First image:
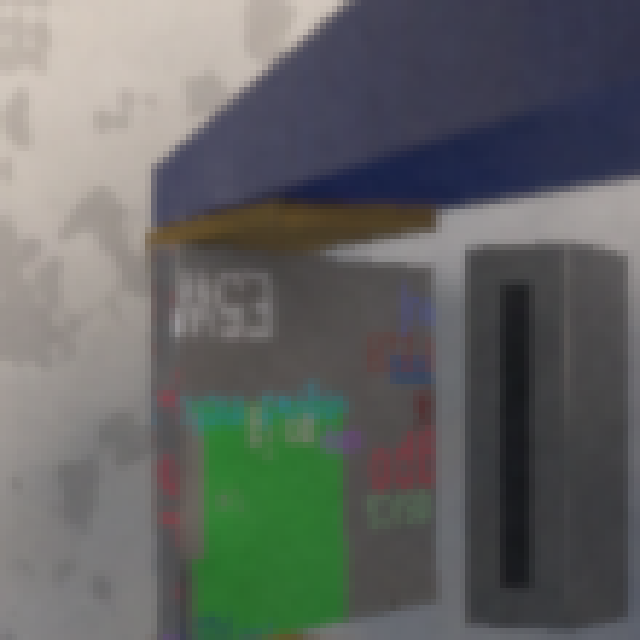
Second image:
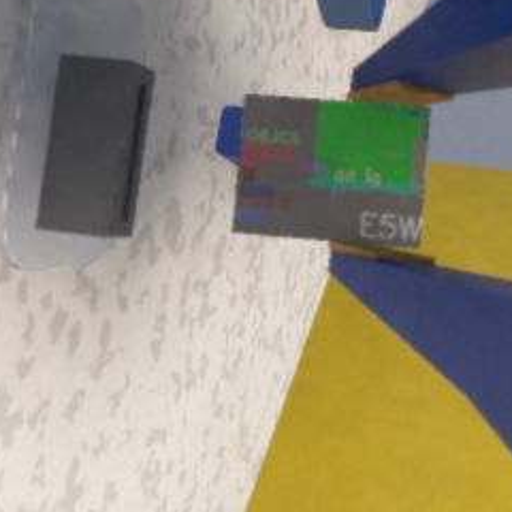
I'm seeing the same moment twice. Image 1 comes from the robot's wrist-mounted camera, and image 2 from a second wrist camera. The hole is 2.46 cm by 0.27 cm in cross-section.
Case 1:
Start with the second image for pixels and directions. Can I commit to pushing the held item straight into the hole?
Not yet. Tilt the held item's tail end 3° nearer to the camera, pivoting on its leading end. Shift the held item 1.3 mm further from the camera. Then guide it straight in.
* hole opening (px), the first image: [516, 436]
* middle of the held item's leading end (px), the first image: [423, 434]
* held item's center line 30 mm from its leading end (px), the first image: [185, 449]
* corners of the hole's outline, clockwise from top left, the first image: [500, 283], [532, 281], [532, 590], [500, 588]
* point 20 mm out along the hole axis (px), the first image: [407, 434]
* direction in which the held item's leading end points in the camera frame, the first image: [0.55, -0.03, 0.84]
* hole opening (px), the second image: [133, 151]
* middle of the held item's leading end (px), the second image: [239, 163]
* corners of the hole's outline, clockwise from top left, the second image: [139, 81], [146, 84], [127, 220], [120, 220]
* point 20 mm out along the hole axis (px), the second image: [241, 163]
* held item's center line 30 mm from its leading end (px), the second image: [413, 177]
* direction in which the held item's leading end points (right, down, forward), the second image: [-0.99, -0.08, 0.10]
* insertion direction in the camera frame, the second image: [-0.98, -0.11, 0.14]
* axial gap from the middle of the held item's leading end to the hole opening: 20.1 mm
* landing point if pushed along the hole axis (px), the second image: [130, 151]
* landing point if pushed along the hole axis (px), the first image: [531, 435]
